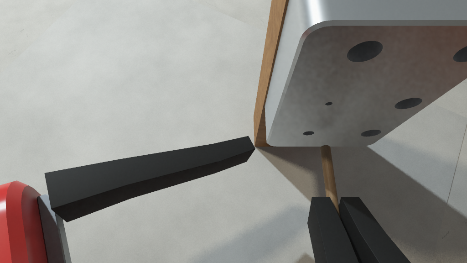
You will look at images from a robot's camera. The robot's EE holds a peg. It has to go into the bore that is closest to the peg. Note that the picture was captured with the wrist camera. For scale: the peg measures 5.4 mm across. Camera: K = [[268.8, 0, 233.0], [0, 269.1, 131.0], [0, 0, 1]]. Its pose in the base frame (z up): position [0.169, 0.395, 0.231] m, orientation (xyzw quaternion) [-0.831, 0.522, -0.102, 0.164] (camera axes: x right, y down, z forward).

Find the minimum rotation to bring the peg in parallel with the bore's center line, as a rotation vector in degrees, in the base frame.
[0, 0, 0]

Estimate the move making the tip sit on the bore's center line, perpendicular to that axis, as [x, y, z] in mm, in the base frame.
[-3.9, 8.1, 2.8]

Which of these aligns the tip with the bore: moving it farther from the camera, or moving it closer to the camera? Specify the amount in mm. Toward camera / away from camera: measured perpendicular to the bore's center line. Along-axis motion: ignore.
5 mm closer

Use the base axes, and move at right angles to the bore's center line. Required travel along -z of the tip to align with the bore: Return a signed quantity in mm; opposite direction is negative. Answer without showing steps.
-3

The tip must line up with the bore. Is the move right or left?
Left

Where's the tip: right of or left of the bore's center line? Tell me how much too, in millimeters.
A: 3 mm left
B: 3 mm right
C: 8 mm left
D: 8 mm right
D

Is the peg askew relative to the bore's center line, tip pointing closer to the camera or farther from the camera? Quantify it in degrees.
0°

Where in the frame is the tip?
(324, 146)

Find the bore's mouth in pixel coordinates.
(308, 133)

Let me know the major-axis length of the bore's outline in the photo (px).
11

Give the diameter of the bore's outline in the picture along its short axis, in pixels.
4

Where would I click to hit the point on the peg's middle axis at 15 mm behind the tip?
(328, 173)

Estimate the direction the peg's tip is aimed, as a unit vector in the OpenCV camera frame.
[0.00, -0.93, 0.38]

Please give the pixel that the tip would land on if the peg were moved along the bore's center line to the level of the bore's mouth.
(323, 135)

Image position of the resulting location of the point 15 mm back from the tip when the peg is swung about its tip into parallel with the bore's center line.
(328, 173)
